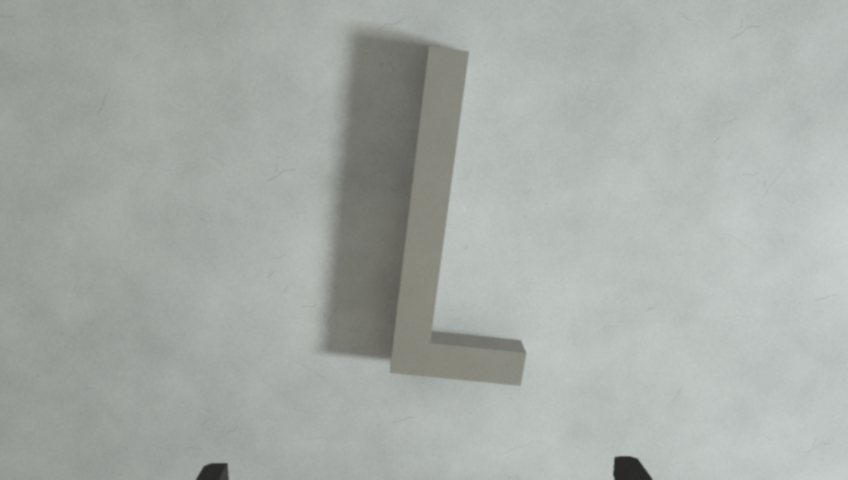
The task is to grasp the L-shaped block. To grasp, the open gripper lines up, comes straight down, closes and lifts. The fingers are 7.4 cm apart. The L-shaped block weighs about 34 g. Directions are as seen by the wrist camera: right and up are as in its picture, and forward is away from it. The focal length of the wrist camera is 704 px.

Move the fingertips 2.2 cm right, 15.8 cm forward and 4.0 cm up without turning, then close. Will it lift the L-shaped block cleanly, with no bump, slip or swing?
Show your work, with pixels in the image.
Open fingertips: (386, 250) and (563, 249)
Their height above the table: 0.5 cm
Way in: clear.
The fingers overlap it by 0.9 cm from their tips.
Width at the pads: 1.5 cm
Once gripped, the pads press on it head-on.
Weight: about 34 g
Center of mass: (438, 251), 0.5 cm horizontally from the middle of where it's gripped
The pads can hold that.
Answer: Yes

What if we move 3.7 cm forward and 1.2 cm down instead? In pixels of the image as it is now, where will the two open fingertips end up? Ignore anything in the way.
(270, 471) and (573, 466)

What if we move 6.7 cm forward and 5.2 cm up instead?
(293, 211) and (551, 209)

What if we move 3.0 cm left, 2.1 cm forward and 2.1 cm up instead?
(118, 343) and (453, 339)

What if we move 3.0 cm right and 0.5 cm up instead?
(386, 446) and (769, 439)

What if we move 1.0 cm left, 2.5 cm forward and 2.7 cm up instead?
(215, 316) and (541, 313)

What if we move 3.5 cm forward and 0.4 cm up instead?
(268, 406) and (575, 402)
